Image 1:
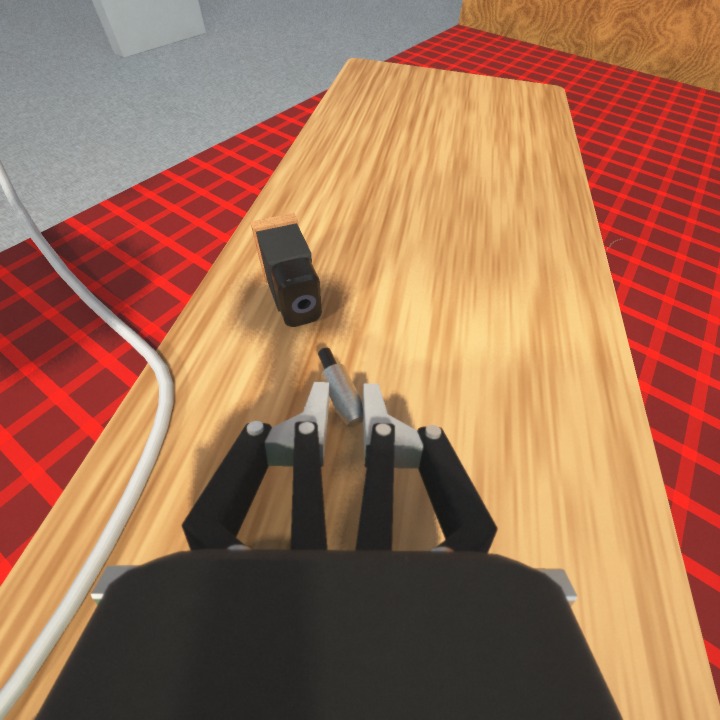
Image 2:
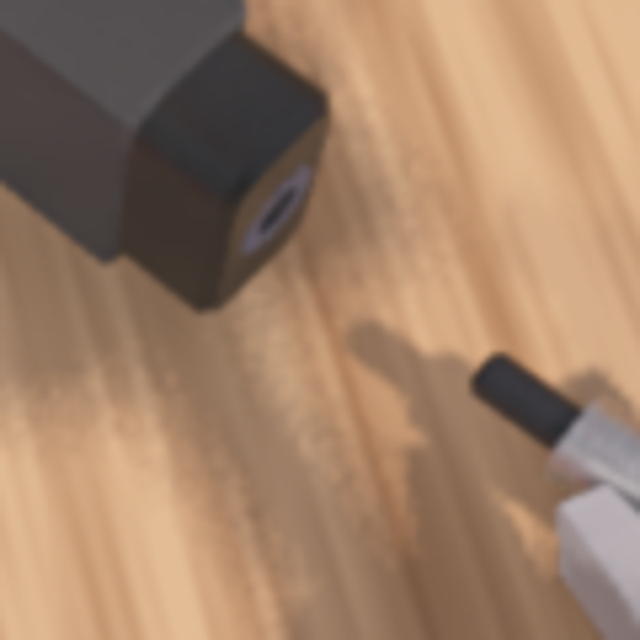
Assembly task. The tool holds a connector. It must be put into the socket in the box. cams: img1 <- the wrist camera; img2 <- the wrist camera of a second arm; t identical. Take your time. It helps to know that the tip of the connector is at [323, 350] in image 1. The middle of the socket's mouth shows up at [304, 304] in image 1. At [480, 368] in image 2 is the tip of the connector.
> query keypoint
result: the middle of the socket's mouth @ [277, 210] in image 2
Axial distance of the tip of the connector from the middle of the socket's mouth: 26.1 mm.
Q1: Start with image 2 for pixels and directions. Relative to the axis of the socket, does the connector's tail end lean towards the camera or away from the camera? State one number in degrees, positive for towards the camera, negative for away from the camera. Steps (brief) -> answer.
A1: If it were straight, the connector would be seen about 83° from end-on
It's seen about 83° from end-on
Its tail end leans 83 - 83 = 0°
=> 0
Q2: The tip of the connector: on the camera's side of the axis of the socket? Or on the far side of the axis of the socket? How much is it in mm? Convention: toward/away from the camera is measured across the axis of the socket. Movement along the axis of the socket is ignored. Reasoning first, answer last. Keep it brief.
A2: Image 2: tip at [480, 368], socket at [277, 210]
Image 1: tip at [323, 350], socket at [304, 304]
Let g be the gap along the axis, d the offset away from image 2's camera, and s the offset downward in image 2
s ≈ 0.1 mm
In image 2 it looks 25.6 mm out along the axis: 0.98 g + 0.22 d = 25.6
In image 1 it looks 19.8 mm out along the axis: 0.75 g + 0.63 d + 0.18 s = 19.8
Solving: g = 26.0 mm, d = 0.4 mm
=> 0.4 mm to the far side
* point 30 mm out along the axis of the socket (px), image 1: [326, 357]
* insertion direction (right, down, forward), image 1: [-0.38, -0.78, 0.49]
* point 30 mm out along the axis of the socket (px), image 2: [512, 390]
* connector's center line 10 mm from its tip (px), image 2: [564, 428]
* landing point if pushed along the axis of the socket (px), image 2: [276, 211]
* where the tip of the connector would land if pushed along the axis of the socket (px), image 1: [304, 304]
